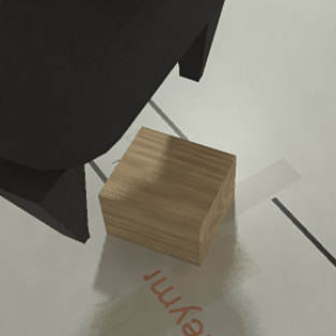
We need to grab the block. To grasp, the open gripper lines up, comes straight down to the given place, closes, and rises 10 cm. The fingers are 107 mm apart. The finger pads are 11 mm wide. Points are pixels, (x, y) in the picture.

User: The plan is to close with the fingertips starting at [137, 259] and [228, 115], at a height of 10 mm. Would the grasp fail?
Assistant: No.
